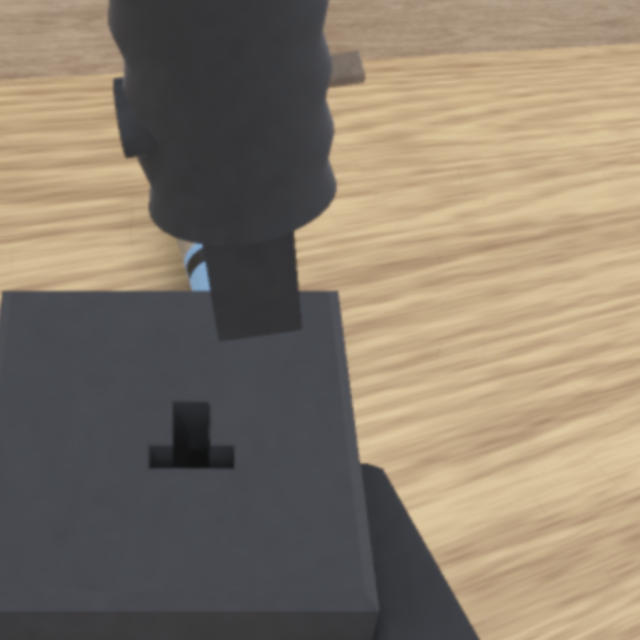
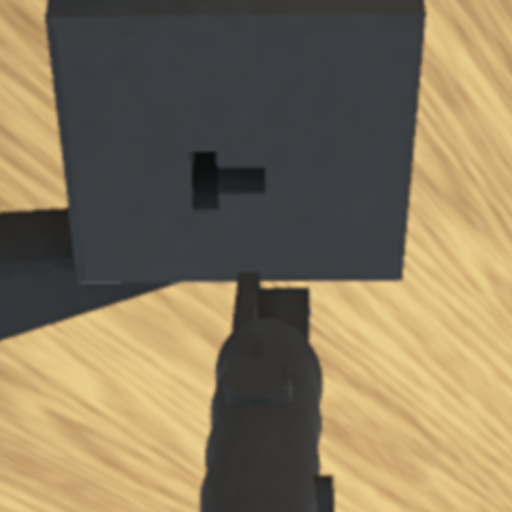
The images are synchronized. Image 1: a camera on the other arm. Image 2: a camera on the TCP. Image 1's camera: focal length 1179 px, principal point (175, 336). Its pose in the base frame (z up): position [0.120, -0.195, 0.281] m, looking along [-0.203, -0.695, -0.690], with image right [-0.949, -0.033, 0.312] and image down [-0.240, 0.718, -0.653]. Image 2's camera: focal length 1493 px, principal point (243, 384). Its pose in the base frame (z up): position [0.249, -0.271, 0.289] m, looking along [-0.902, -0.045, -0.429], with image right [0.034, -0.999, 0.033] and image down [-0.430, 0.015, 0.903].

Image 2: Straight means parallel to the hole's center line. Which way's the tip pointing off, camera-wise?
Away from the camera.
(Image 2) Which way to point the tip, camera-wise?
Toward the camera.
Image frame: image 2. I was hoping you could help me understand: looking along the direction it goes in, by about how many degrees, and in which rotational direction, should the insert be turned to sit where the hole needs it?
4.1° clockwise
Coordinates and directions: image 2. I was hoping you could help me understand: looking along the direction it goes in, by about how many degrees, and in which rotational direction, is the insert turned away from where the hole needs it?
4.1° counterclockwise
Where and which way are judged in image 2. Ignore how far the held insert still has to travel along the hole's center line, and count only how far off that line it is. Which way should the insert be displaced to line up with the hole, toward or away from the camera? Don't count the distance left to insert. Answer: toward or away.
toward
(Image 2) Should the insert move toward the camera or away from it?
toward
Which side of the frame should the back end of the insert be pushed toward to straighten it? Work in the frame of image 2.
Right
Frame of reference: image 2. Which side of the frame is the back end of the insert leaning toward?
Left
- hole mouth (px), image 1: (191, 433)
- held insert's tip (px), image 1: (255, 305)
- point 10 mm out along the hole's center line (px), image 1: (192, 375)
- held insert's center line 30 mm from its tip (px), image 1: (227, 81)
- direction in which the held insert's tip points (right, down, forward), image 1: [0.13, 0.61, 0.78]
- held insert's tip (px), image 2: (275, 298)
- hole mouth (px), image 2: (228, 181)
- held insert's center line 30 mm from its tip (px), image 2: (262, 460)
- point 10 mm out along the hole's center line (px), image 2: (228, 233)
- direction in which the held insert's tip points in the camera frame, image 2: [0.06, -0.62, 0.78]
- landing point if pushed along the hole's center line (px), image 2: (274, 221)
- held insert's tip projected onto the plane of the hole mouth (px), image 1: (249, 393)
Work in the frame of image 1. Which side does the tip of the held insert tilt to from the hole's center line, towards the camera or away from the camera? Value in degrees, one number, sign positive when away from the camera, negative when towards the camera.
+3.9
